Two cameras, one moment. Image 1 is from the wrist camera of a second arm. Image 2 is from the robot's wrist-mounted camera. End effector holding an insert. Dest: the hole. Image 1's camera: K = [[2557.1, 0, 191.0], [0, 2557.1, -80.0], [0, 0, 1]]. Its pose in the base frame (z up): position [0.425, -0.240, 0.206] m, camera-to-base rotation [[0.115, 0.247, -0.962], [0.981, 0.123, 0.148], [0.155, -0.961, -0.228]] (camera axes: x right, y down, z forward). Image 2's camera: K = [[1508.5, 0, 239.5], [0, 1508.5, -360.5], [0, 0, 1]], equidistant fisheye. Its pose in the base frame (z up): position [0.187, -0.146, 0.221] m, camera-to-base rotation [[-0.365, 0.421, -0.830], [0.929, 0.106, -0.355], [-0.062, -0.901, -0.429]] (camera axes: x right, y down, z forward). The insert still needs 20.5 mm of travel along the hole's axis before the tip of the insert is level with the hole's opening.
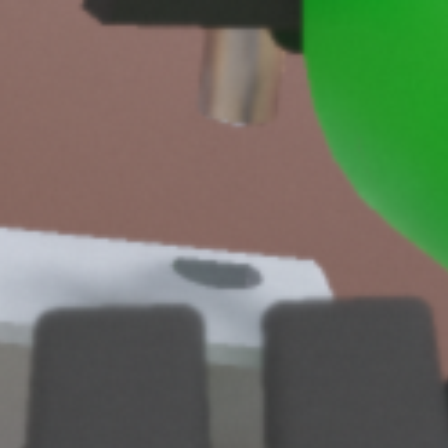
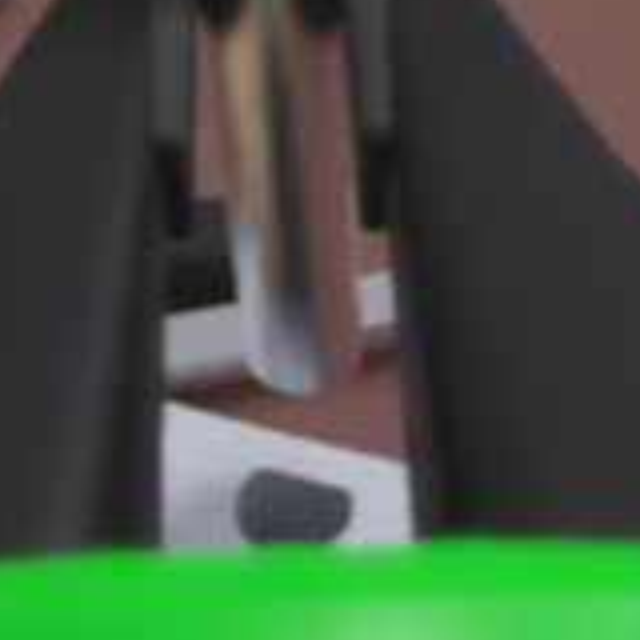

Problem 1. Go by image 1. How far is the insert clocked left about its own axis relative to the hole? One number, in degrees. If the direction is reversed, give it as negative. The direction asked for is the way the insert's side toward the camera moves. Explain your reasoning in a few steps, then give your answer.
Across its lower end, its midline runs from (200, 114) to (271, 111)
Matched to the hole, that would run from (196, 110) to (276, 116)
So it's rolled about 22° right
So: -22
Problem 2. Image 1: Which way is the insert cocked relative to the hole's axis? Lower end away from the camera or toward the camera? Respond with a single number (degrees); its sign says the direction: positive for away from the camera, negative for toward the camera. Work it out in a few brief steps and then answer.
If it were straight, the insert would be seen about 73° from end-on
It's seen about 74° from end-on
Its back end leans 74 - 73 = 1° away from the camera, so its lower end points toward the camera
So: -1
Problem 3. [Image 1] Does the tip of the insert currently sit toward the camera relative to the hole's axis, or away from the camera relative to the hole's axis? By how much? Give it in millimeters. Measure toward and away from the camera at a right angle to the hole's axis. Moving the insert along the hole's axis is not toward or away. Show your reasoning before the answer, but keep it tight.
Image 1: lower end at (236, 113), hole at (217, 271)
Image 2: lower end at (304, 350), hole at (293, 506)
Let g be the gap along the axis, d the offset away from image 1's camera, and s the offset to the right in image 1
s ≈ -1.0 mm
In image 1 it looks 21.0 mm out along the axis: 0.93 g + 0.36 d = 21.0
In image 2 it looks 2.1 mm across the axis (right is positive): 0.56 d + 0.83 s = 2.1
Solving: g = 20.6 mm, d = 5.2 mm
So: 5.2 mm away
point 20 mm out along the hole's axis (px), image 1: (241, 129)
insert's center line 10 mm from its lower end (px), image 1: (244, 40)
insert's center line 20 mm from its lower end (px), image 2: (290, 204)
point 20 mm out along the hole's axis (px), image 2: (285, 397)
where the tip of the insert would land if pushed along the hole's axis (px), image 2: (311, 465)
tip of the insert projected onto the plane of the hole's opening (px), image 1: (212, 256)
